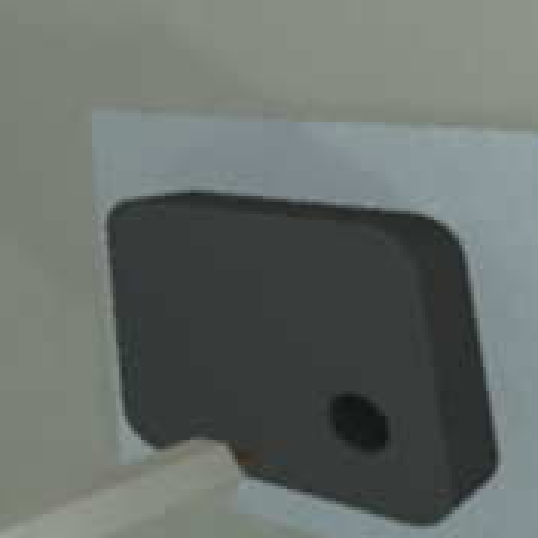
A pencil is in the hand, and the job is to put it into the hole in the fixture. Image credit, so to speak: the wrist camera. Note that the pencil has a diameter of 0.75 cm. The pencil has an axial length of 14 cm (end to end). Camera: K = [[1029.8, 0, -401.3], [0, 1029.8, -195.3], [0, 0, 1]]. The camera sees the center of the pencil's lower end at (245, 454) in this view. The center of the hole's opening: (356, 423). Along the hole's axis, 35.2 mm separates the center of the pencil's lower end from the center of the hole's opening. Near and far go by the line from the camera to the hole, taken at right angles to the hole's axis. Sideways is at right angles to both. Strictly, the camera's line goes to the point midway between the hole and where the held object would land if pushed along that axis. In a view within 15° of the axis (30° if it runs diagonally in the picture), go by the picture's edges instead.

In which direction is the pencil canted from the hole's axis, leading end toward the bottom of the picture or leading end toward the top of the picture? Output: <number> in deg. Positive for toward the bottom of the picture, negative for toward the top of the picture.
1.9
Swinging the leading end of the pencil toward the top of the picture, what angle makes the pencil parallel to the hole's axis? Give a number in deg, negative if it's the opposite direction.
1.9
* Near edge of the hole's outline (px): (378, 411)
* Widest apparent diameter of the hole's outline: 69 px
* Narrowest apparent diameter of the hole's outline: 46 px
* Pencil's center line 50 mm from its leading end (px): (67, 528)
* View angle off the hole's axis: 22.7 degrees
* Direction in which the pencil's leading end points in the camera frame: [0.78, 0.20, 0.59]
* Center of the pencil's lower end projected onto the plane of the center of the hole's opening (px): (332, 408)
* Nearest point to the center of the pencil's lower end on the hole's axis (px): (271, 473)
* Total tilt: 2.4 degrees
